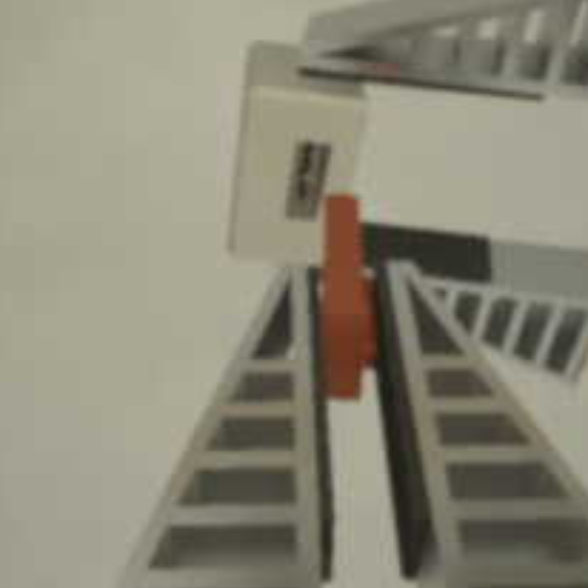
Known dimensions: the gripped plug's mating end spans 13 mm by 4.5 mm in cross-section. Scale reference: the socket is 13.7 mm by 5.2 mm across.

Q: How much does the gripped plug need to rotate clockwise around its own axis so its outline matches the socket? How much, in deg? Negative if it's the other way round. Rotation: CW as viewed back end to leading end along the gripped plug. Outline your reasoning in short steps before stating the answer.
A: Across its leading end, its midline runs from (323, 232) to (356, 233)
Matched to the socket, that would run from (323, 230) to (356, 235)
So it's rolled about 9° counterclockwise
Answer: 9
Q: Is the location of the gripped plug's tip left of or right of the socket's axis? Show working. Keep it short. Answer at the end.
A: Leading end at (340, 233), socket at (307, 183)
Gap along the axis ≈ 11.5 mm
Pushed straight in, it lands at (335, 186)
Its miss has a component of 27.9 px right
Scale that way ≈ 6.76 px/mm
Offset = 27.9 / 6.76 = 4.1 mm
Answer: Right
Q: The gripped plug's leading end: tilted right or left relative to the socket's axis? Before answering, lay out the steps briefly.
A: Leading end at (340, 233)
20 mm back along its center line: (341, 336)
If it were straight, that would be at (350, 335)
The difference has a component of 8.9 px left
At about 8.53 px/mm, that's 8.9 / 8.53 = 1.0 mm
Its back end leans asin(1.0 / 20) = 3° that way, so its leading end points right
Answer: Right
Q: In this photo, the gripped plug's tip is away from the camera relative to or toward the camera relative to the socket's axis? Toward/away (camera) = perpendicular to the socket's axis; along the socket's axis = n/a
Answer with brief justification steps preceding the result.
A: Leading end at (340, 233), socket at (307, 183)
Gap along the axis ≈ 11.5 mm
Pushed straight in, it lands at (335, 186)
Its miss has a component of 5.6 px away from the camera
Scale that way ≈ 5.71 px/mm
Offset = 5.6 / 5.71 = 1.0 mm
Answer: Away
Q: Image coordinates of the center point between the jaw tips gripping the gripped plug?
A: (344, 298)
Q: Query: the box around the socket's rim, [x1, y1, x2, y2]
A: [283, 140, 332, 222]
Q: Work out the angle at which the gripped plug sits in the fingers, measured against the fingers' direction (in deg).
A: 3 degrees
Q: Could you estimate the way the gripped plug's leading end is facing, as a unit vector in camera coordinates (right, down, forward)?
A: [0.04, -0.69, 0.72]
